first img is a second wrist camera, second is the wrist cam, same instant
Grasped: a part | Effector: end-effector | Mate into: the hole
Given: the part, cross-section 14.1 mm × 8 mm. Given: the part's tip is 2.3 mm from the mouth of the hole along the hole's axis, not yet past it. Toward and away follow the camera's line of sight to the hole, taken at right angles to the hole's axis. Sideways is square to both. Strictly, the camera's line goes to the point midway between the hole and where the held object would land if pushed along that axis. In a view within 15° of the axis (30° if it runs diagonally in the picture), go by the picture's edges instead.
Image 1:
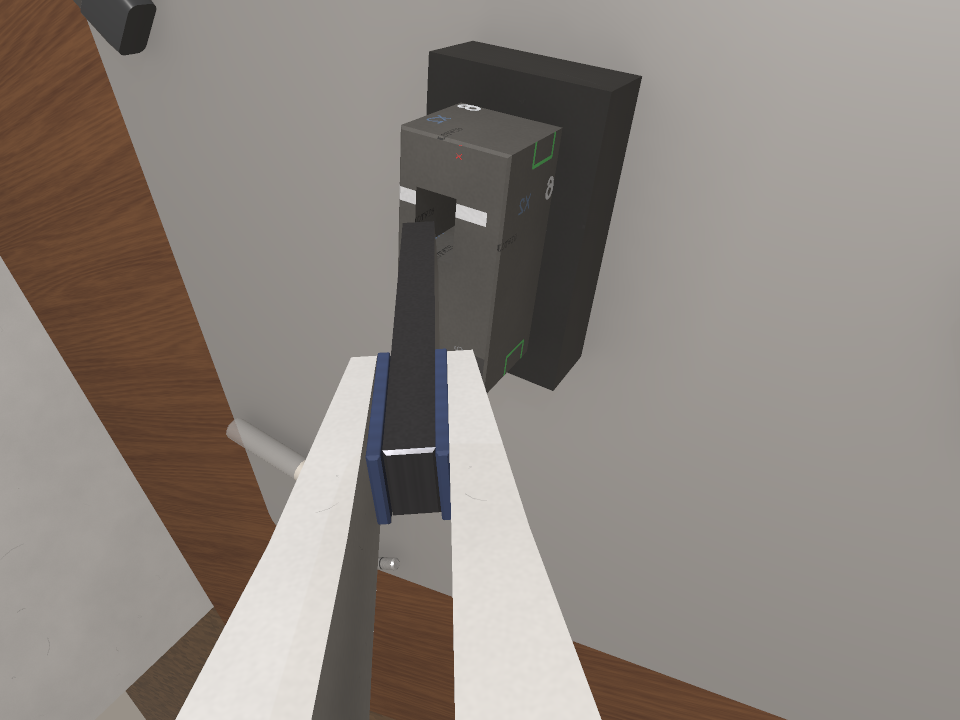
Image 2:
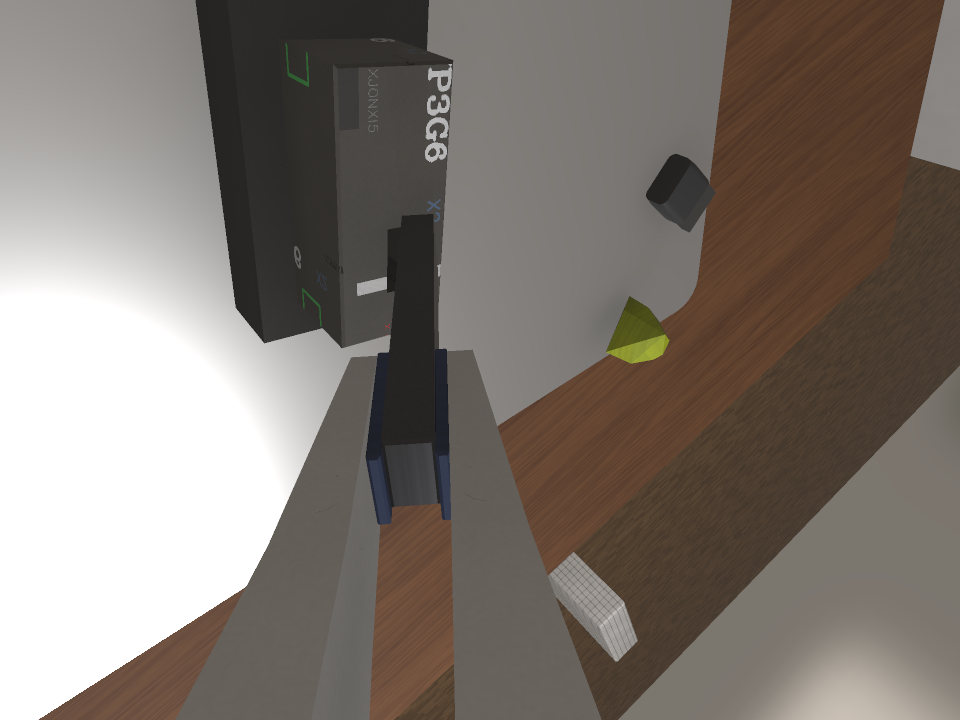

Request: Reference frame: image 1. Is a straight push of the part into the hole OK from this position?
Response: No. Swing the part's back end 20° up in the image and 26° farther from the camera, pivoting on its tip. Roll it 7° clockwise, as seen from its back end. Move the part 2.6 mm up in the image and 5.5 mm closer to the camera. Then guide it straight in.
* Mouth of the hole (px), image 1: [434, 226]
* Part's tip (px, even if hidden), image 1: [420, 246]
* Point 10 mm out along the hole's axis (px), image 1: [412, 239]
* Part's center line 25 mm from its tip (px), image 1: [419, 293]
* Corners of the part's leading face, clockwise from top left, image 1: [405, 224], [432, 222], [436, 268], [410, 269]
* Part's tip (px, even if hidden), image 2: [420, 239]
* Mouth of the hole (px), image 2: [407, 257]
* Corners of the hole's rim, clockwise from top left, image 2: [387, 229], [427, 222], [424, 283], [386, 292]
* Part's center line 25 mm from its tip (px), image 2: [418, 286]
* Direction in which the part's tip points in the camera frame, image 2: [-0.06, -0.57, 0.82]
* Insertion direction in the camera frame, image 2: [-0.59, -0.49, 0.64]
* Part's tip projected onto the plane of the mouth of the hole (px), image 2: [415, 236]
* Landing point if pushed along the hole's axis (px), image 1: [425, 243]

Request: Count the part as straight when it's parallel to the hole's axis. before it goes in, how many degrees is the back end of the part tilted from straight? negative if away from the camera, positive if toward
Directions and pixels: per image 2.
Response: +25°
